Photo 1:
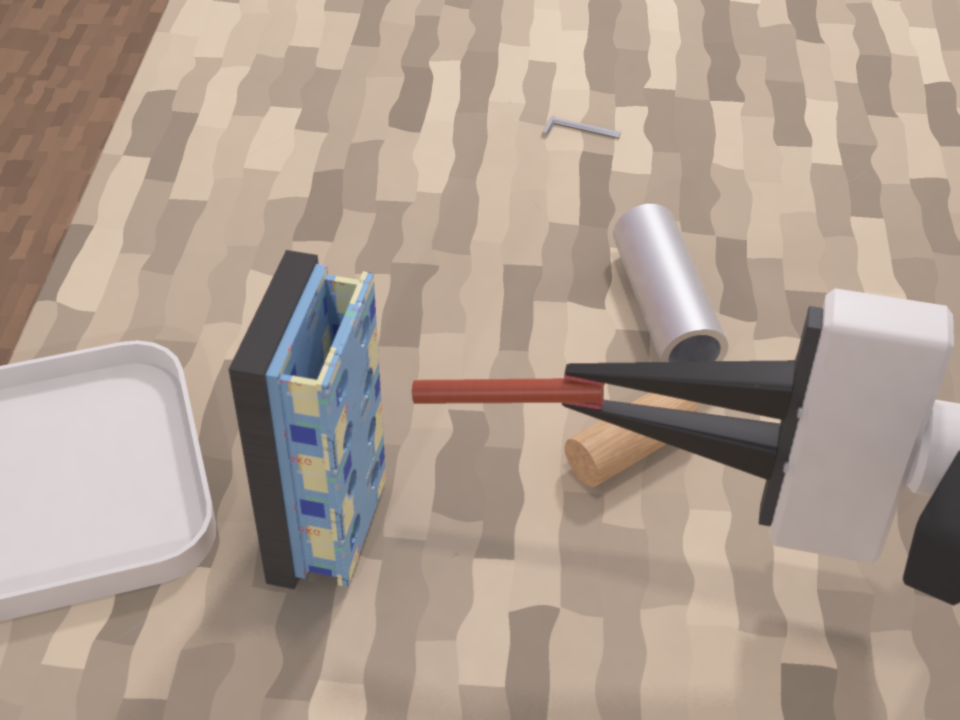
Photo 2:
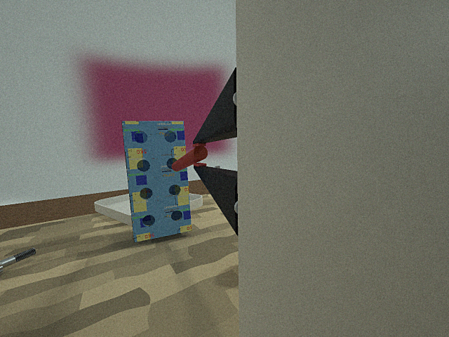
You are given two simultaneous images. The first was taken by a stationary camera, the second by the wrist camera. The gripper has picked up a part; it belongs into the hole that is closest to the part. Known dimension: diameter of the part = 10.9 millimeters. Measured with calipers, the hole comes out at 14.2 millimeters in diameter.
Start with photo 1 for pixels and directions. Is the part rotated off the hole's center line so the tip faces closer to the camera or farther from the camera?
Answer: farther

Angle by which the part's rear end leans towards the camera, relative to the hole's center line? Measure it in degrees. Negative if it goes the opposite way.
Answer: 4

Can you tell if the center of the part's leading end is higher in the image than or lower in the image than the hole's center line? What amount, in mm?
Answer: 0.6 mm lower

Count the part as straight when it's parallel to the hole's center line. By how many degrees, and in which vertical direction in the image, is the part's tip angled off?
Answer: 10° down

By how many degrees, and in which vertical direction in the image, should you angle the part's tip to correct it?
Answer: 10° up
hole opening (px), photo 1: (368, 382)
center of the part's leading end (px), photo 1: (414, 391)
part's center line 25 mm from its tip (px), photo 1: (468, 391)
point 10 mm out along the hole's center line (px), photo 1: (390, 386)
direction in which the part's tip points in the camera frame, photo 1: [-0.98, 0.01, 0.21]
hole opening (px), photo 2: (172, 163)
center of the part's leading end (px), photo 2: (176, 166)
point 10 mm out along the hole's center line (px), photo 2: (173, 164)
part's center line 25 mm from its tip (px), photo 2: (181, 163)
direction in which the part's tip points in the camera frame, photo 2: [-0.43, 0.11, 0.89]
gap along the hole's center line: 21.0 mm
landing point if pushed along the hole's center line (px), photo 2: (174, 165)
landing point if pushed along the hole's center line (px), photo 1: (369, 384)

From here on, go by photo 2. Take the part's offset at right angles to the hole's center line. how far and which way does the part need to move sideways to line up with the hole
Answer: 1.9 mm left
